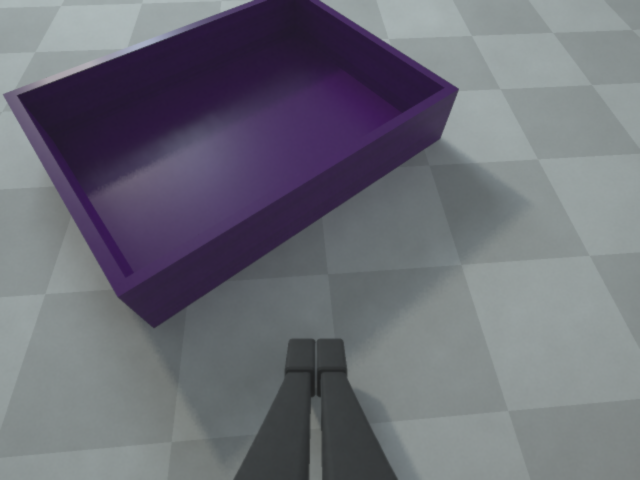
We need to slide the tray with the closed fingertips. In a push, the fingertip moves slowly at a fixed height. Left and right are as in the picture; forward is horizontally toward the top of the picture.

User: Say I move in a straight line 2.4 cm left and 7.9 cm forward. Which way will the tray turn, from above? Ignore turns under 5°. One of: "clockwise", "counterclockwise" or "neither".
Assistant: neither
